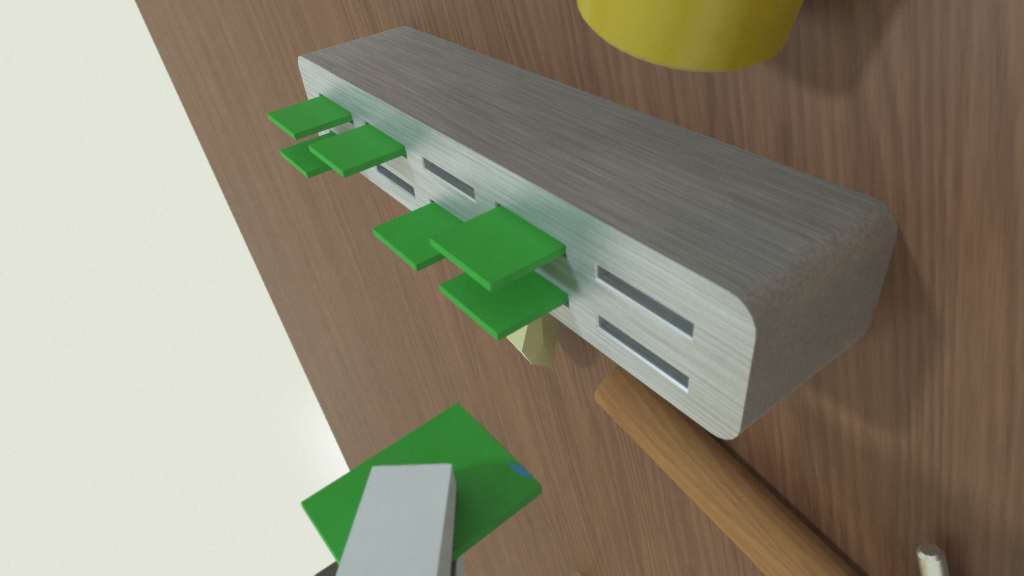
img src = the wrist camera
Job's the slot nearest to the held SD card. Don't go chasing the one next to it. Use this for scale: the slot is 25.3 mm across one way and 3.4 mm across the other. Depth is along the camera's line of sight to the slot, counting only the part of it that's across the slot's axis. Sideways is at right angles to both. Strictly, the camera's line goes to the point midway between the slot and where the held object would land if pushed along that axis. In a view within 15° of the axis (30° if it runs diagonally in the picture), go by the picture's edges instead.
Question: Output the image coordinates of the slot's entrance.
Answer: (639, 350)

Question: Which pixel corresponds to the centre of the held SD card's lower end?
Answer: (498, 444)

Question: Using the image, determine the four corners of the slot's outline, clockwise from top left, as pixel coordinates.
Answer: (597, 315), (687, 377), (686, 390), (597, 327)

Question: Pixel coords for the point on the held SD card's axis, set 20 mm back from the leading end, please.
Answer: (401, 512)

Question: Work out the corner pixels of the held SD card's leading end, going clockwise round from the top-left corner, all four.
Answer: (458, 401), (542, 485), (542, 492), (459, 409)

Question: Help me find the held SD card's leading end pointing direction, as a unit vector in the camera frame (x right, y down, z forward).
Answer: [0.77, -0.44, 0.46]

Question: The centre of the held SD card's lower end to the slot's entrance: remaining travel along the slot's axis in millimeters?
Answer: 37 mm

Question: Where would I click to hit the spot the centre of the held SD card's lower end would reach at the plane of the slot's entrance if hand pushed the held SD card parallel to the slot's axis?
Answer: (647, 347)

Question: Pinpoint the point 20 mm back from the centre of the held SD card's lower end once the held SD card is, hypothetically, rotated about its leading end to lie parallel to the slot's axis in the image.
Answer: (399, 509)

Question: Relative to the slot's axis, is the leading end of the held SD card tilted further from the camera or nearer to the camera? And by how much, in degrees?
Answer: further, 1 degree

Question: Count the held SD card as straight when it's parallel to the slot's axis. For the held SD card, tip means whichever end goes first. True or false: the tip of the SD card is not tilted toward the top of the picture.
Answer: False

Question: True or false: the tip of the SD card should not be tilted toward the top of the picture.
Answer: True

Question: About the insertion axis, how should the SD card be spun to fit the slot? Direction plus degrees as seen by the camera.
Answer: CCW 3°

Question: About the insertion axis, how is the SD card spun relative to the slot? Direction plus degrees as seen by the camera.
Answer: CW 3°

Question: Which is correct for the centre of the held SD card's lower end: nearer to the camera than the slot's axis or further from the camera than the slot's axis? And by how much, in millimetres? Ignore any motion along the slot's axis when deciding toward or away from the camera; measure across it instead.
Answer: nearer, 3 mm

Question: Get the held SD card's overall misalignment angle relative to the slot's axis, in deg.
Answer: 2 degrees
